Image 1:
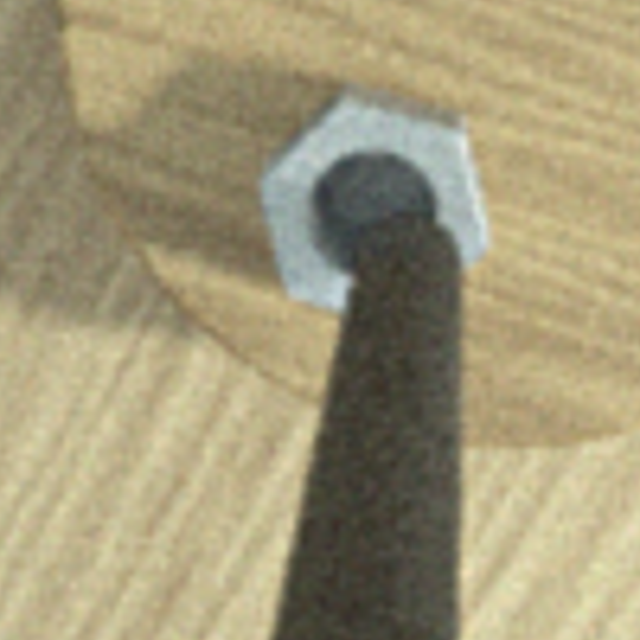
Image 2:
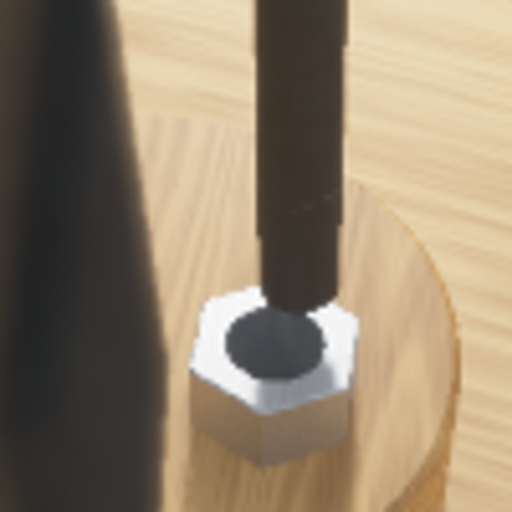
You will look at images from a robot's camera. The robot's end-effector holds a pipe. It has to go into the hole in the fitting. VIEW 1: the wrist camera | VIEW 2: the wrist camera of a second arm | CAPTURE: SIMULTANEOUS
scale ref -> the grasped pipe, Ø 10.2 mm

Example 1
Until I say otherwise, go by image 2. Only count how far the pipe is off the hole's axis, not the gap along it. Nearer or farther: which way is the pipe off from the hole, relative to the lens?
Farther
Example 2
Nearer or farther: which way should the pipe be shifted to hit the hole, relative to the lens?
Nearer
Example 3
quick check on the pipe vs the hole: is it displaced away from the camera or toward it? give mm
away from the camera, 4.2 mm
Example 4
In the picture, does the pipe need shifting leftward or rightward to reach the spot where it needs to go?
It needs shifting leftward.
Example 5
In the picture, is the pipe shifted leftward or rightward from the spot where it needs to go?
It's shifted rightward.
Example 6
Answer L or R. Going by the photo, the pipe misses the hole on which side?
R
